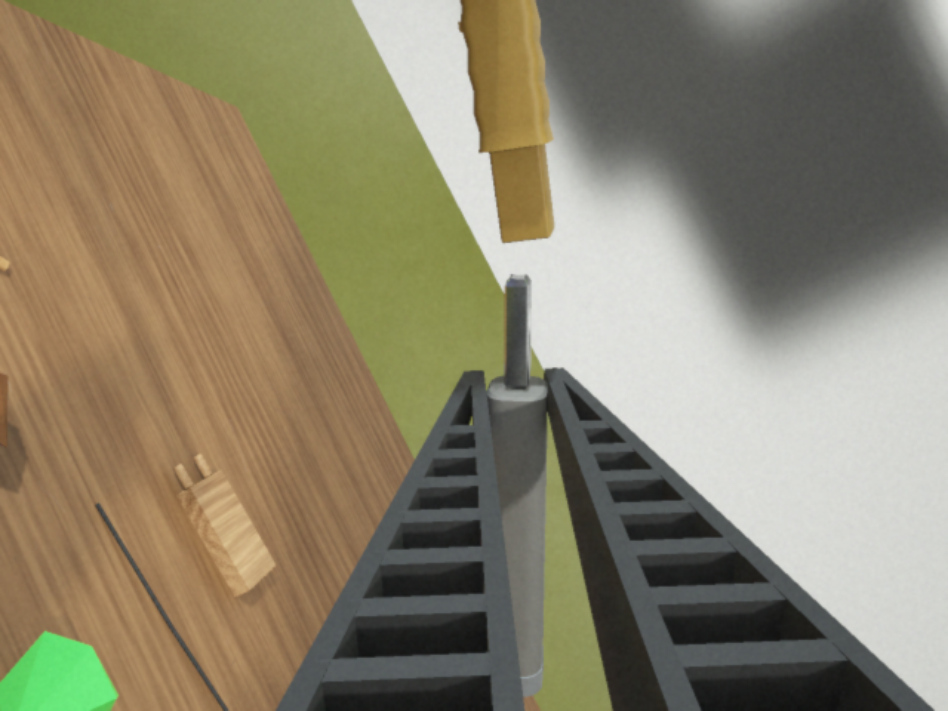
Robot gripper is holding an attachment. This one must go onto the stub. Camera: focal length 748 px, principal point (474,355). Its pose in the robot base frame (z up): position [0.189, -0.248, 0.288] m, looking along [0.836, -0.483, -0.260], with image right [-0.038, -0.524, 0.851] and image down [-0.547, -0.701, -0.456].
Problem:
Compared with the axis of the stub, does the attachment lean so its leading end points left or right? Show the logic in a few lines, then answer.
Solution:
Leading end at (529,236)
30 mm back along its center line: (506,61)
If it were straight, that would be at (530,59)
The difference has a component of 24.0 px left
At about 5.89 px/mm, that's 24.0 / 5.89 = 4.1 mm
Its rear end leans asin(4.1 / 30) = 8° that way, so its leading end points right
Final answer: right
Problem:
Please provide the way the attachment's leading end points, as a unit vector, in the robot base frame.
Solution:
[-0.28, -0.88, -0.38]
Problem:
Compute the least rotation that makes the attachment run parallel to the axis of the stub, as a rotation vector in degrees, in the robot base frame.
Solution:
[7, -2, 0]
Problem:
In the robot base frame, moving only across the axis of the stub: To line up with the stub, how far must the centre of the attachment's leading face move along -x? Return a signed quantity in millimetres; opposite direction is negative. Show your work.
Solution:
Move right ≈ -1.9 mm, along [-0.10, -0.50, 0.86]
Move to the far side ≈ 0.2 mm, along [0.96, -0.27, -0.05]
x: -1.9 × -0.1 + 0.2 × 0.96 = 0.4 mm
Final answer: -0.4
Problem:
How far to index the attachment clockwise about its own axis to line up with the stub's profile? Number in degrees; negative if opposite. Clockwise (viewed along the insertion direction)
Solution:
-2
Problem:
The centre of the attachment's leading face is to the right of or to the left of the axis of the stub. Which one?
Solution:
right
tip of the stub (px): (518,276)
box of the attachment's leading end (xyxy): [501, 228, 555, 244]
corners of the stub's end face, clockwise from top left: (510,273), (528,274), (526,279), (508,279)
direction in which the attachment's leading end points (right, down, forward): [0.15, 0.94, 0.29]
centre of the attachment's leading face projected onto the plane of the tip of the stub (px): (528,276)
